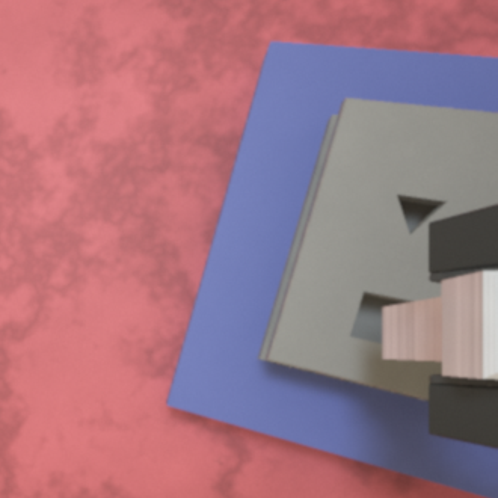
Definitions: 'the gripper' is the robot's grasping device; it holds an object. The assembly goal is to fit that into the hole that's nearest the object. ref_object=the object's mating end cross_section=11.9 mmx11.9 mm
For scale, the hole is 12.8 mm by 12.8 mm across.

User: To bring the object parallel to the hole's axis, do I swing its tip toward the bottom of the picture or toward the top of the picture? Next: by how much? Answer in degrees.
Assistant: 0 degrees

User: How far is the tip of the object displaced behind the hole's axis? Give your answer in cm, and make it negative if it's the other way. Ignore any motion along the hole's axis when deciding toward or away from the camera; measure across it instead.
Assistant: -0.41

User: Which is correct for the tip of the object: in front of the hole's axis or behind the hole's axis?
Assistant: in front

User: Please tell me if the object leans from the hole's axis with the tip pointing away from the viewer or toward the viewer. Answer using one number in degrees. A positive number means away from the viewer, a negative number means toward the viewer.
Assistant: 0

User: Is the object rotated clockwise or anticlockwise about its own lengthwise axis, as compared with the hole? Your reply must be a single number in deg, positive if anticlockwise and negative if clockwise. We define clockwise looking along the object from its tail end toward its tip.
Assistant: 15

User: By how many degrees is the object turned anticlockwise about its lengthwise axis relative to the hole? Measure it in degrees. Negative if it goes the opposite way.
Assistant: 15

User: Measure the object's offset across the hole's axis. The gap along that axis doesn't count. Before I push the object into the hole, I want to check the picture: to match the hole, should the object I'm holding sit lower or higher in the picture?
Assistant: higher

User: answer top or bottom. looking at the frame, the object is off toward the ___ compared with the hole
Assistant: bottom

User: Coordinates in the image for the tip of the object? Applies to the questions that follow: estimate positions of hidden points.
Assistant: (412, 332)

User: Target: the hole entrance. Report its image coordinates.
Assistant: (383, 319)

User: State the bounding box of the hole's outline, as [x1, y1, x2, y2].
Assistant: [349, 291, 418, 348]

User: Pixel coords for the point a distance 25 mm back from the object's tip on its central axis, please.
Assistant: (493, 327)

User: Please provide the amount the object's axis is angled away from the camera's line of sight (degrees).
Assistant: 25 degrees

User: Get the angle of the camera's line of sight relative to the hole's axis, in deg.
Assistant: 23 degrees

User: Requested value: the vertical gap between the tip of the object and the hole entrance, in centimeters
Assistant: 2.19 cm

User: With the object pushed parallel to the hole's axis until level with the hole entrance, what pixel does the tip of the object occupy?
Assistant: (367, 335)
